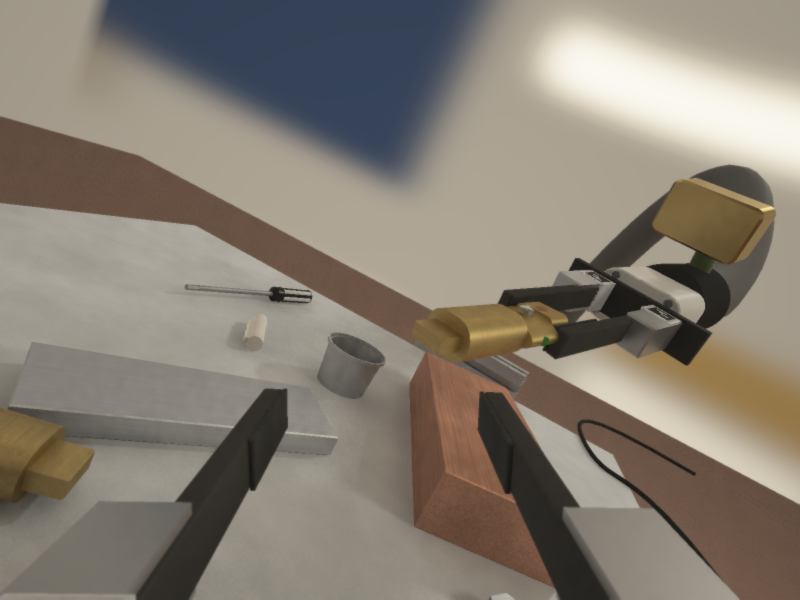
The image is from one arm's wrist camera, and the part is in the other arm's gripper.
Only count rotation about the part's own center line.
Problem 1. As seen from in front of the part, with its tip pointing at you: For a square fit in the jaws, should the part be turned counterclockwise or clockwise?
clockwise

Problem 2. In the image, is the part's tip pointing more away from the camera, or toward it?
toward
